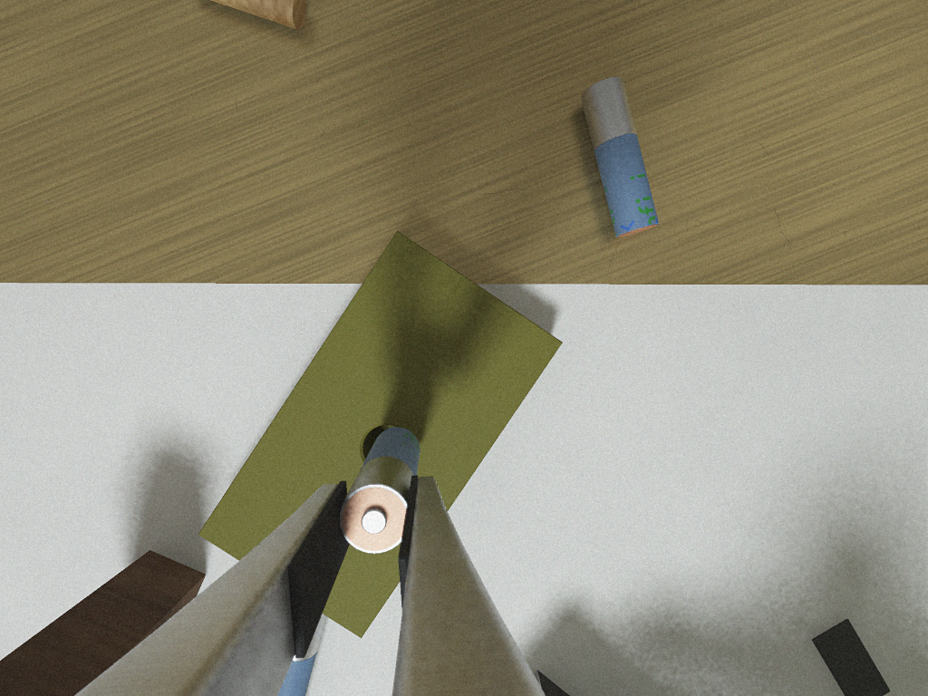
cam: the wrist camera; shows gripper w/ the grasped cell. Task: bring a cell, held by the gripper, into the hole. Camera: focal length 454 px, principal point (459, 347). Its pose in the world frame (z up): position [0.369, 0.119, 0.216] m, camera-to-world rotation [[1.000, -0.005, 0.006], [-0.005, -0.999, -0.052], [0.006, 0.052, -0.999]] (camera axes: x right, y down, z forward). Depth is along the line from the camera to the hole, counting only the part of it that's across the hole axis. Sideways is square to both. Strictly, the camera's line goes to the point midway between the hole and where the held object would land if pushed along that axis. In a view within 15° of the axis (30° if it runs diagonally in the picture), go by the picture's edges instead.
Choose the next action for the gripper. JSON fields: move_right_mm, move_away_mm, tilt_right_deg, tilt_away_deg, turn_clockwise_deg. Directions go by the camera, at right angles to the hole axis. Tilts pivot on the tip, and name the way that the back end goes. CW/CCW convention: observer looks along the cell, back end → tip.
{"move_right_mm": -3.1, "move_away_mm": 3.8, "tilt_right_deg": -2, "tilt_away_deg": 1, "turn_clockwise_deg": 0}
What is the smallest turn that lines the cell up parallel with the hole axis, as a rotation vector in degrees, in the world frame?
[0, -2, 0]
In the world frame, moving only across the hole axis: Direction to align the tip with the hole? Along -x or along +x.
-x
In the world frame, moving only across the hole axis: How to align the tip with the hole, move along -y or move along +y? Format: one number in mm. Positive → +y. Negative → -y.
-1.9
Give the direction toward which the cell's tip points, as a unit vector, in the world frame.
[-0.04, 0.00, -1.00]
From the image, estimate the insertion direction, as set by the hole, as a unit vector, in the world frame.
[0.00, 0.00, -1.00]
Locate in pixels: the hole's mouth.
(386, 449)
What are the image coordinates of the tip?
(396, 449)
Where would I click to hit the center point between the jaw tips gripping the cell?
(381, 507)
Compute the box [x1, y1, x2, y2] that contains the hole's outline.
[362, 425, 410, 472]
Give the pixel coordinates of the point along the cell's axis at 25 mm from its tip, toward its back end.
(388, 477)
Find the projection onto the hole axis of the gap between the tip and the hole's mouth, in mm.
7.7
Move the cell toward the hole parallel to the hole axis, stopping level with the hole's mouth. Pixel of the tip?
(399, 443)
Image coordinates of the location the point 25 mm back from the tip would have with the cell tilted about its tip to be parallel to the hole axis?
(383, 477)
